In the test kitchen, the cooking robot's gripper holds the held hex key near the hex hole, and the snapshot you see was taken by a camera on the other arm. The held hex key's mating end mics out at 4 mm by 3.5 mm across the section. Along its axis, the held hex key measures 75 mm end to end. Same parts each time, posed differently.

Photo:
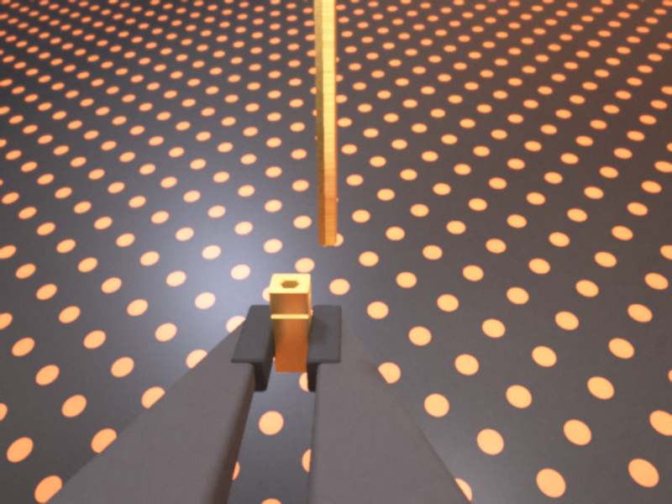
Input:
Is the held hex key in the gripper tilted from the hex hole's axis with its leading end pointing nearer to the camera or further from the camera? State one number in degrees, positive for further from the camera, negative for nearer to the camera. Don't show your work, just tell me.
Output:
-6
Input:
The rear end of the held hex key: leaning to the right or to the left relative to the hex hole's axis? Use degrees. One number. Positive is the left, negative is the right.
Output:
-1
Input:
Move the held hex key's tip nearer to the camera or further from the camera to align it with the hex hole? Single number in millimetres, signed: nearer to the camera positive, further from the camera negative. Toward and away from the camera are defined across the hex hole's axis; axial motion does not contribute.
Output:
-5.2
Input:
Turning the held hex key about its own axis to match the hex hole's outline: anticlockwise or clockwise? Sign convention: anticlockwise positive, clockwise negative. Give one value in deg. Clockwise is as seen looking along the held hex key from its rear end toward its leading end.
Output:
-18
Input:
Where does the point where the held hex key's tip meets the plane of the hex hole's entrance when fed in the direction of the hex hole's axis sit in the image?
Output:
(328, 293)

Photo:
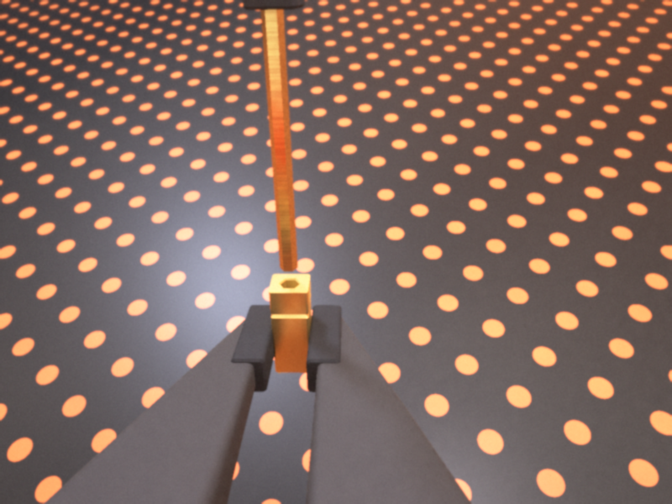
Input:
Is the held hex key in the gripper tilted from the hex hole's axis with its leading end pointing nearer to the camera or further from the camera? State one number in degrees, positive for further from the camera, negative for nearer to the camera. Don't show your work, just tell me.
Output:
0
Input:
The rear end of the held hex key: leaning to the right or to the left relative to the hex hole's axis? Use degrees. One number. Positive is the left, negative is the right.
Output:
0
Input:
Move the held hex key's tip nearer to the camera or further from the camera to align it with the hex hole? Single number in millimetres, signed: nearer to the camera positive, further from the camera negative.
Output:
0.0
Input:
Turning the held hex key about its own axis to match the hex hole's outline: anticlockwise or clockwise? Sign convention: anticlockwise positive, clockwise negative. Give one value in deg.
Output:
0
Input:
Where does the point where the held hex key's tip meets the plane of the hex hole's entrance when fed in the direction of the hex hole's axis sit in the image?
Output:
(289, 283)

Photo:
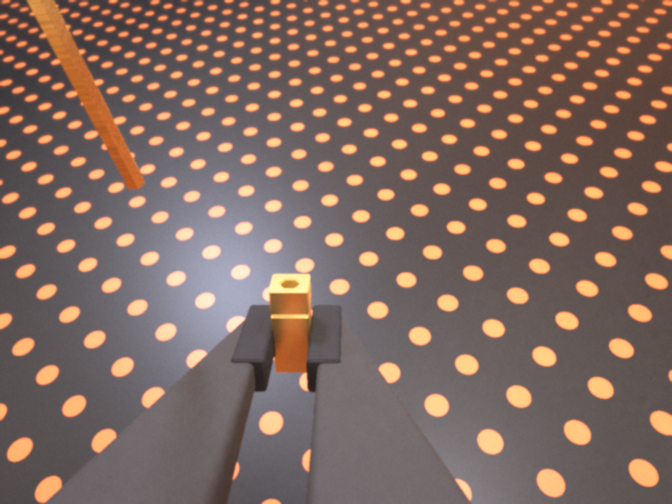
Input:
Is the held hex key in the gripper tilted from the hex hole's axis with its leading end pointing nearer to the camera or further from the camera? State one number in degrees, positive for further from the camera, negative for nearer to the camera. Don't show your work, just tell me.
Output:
+16
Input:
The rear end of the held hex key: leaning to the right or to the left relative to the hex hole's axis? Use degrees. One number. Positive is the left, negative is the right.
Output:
+11
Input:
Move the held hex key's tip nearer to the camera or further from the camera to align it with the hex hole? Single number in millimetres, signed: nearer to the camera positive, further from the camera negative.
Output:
+9.6
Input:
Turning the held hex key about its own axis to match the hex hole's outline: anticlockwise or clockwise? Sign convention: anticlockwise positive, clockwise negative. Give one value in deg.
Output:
+1
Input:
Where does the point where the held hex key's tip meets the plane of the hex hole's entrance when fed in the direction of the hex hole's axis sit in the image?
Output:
(156, 280)

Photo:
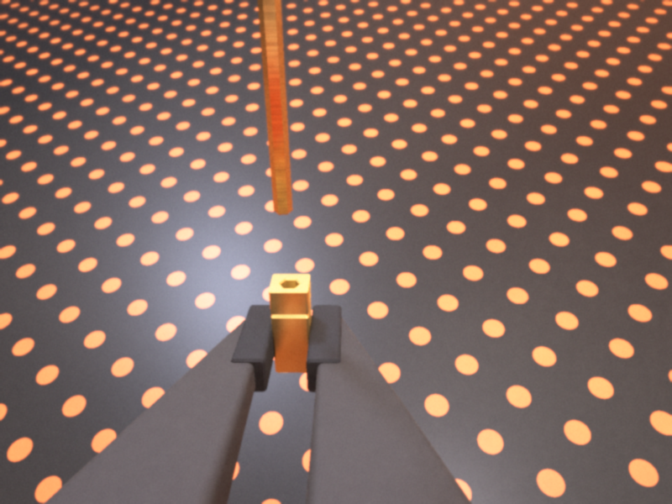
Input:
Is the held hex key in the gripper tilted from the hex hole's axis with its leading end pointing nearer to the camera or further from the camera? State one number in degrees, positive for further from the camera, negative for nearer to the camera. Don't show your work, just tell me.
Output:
+3
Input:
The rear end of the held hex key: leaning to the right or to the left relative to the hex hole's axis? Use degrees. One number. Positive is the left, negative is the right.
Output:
0
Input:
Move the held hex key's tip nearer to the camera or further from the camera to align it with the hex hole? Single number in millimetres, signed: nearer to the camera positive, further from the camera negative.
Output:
+1.6
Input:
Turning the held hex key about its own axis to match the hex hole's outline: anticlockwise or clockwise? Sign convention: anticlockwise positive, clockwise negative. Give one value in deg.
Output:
-6
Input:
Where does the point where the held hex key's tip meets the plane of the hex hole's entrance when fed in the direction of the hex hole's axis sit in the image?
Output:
(287, 279)

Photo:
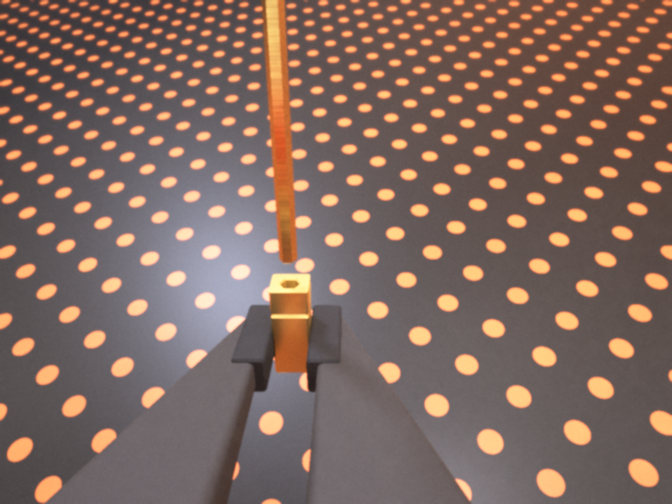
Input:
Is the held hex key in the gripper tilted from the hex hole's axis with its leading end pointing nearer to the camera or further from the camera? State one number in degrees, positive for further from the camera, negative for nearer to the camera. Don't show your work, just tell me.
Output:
0
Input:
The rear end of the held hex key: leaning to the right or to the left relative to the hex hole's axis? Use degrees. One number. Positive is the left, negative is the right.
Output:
0
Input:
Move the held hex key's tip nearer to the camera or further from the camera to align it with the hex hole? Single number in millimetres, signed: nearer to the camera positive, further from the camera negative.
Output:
0.0
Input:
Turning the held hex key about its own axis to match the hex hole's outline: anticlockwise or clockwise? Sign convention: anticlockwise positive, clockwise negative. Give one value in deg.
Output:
0
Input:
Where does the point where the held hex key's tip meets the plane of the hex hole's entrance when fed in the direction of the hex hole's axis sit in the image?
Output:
(289, 283)

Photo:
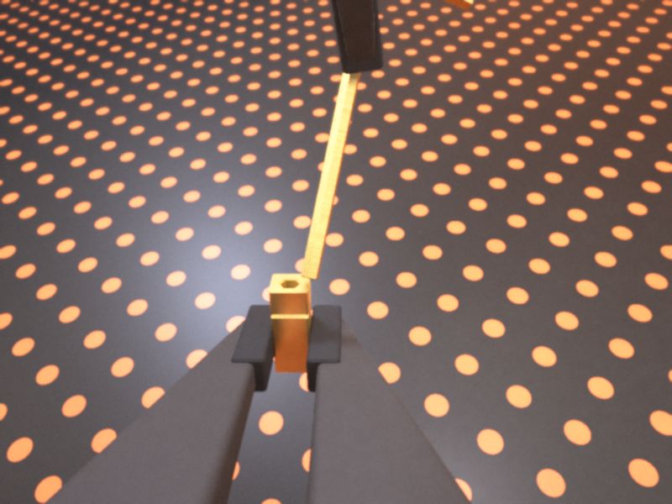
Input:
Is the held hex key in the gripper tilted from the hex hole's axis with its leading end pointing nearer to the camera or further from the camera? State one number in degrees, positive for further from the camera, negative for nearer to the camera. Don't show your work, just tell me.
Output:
-26
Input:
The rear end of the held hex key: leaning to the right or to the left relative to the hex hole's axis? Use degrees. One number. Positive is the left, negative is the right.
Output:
-14
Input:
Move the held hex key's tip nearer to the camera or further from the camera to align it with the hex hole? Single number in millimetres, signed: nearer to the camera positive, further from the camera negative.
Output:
-0.5
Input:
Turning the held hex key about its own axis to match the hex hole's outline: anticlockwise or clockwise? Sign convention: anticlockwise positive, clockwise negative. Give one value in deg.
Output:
-18
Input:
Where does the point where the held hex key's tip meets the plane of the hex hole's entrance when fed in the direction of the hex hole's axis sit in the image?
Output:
(309, 283)

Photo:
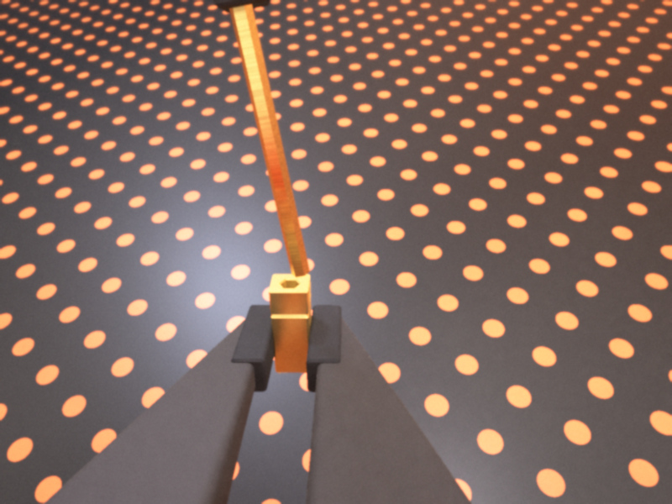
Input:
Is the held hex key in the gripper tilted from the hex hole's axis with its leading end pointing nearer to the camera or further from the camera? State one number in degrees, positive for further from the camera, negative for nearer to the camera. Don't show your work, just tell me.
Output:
-4
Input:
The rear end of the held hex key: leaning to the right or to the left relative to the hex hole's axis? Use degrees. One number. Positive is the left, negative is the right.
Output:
+9
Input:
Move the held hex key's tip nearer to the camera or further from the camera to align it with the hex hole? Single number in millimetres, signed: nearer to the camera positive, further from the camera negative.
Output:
-4.4
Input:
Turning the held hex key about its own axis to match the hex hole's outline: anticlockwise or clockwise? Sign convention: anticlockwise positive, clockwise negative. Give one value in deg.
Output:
+1
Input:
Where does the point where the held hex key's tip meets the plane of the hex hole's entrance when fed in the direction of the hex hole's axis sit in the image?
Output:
(301, 293)

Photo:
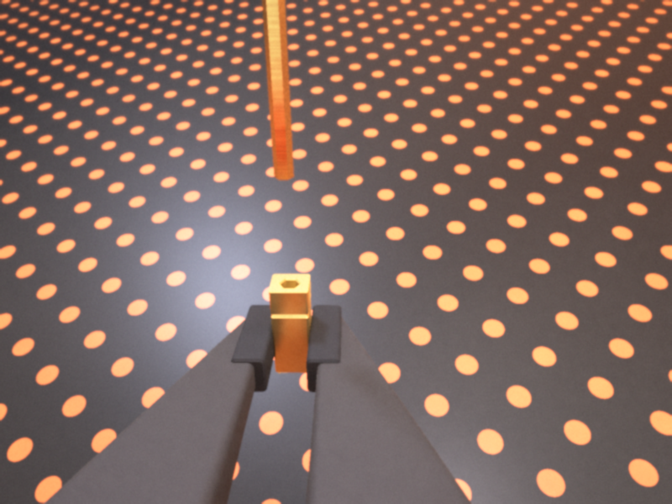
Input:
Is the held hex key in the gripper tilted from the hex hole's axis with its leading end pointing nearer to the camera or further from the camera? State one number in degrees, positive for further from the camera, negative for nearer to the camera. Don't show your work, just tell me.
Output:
0
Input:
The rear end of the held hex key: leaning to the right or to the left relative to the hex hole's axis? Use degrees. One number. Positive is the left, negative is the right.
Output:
0
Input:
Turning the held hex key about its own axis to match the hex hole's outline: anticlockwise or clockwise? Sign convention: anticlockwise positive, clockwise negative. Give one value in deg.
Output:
0
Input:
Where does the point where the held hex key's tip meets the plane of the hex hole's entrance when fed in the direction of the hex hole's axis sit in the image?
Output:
(290, 283)
